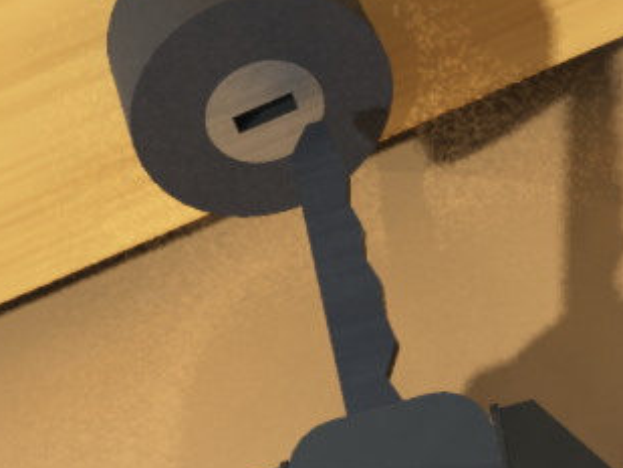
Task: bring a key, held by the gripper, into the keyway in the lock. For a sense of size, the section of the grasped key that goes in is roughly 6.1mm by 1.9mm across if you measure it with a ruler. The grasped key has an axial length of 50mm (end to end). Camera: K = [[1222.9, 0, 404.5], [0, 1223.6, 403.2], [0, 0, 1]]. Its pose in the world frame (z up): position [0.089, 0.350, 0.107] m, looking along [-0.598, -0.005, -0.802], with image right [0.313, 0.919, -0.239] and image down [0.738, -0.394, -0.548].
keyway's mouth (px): [265, 112]
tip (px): [317, 127]
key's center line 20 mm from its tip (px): [357, 304]
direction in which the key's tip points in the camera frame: [-0.21, -0.91, 0.36]
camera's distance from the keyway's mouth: 12.6 cm
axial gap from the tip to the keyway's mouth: 3 mm
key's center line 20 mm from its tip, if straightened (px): [377, 261]
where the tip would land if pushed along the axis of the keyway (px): [309, 108]
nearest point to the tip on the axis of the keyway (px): [273, 131]
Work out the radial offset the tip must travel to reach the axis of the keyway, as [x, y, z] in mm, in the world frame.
[0.0, -4.2, 1.7]
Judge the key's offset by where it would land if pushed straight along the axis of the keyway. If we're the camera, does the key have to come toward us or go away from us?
toward us
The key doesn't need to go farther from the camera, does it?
No, it doesn't.
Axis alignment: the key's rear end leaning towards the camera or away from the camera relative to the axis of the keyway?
away
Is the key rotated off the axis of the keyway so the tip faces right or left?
right
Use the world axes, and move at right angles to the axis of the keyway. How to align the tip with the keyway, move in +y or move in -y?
-y
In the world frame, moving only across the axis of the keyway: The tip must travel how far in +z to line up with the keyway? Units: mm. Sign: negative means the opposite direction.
2
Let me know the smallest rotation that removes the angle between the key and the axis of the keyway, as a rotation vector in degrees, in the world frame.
[0, -15, 9]
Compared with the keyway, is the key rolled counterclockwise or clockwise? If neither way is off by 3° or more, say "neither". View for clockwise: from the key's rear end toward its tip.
neither
